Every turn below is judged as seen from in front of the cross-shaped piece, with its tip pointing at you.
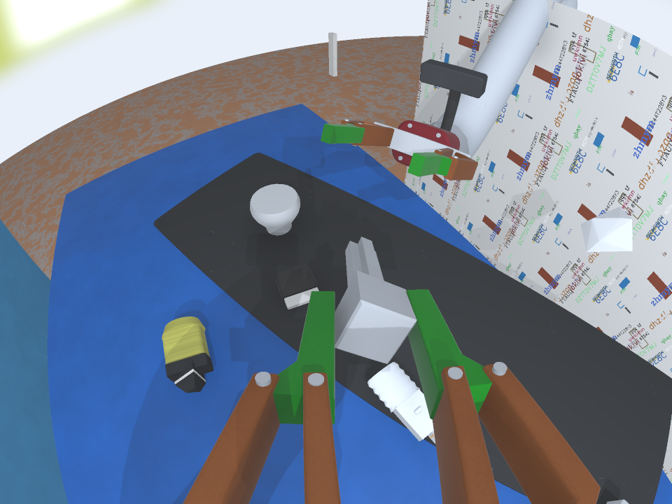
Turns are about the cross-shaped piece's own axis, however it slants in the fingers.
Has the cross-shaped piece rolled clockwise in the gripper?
no
